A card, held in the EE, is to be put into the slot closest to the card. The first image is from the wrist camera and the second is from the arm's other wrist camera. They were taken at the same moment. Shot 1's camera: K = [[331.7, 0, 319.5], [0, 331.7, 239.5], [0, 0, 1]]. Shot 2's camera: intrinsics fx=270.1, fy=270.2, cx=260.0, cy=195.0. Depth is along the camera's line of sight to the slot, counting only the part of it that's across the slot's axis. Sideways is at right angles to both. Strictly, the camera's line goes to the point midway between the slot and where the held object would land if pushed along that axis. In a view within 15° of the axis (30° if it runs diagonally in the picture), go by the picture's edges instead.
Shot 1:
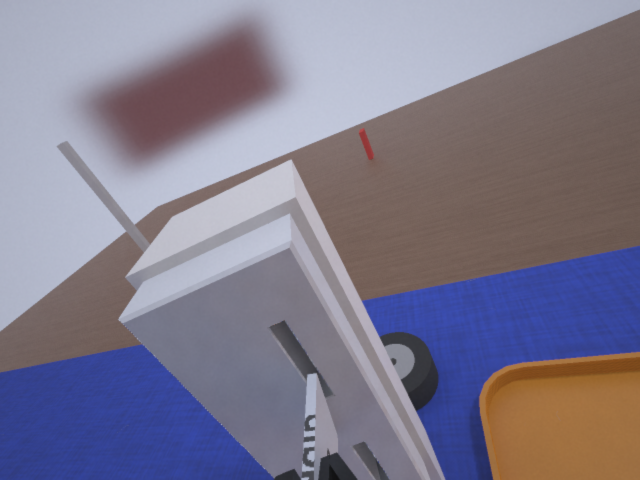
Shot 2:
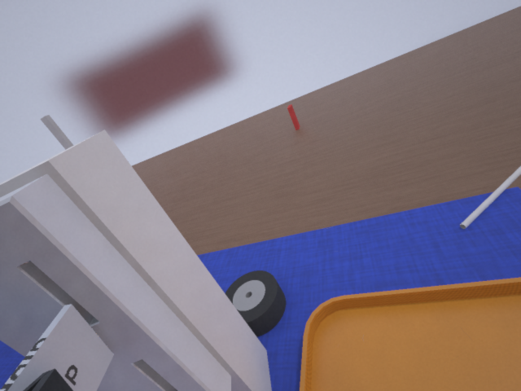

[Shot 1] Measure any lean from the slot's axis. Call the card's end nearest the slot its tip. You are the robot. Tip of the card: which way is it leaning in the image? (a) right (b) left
a
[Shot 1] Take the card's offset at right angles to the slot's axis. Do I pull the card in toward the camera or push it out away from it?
Pull it in toward the camera, 13.8 mm.
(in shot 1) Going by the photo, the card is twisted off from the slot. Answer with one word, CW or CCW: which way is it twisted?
CW
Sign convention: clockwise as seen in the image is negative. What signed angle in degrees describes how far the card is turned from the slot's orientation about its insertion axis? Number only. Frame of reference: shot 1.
-12
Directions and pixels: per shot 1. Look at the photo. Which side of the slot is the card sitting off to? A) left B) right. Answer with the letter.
B
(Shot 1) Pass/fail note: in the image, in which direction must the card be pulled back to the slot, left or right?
Left
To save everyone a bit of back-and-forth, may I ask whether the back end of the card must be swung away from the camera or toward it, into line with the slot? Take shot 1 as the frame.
Toward
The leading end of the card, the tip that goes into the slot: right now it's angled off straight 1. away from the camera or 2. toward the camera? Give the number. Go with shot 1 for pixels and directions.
2
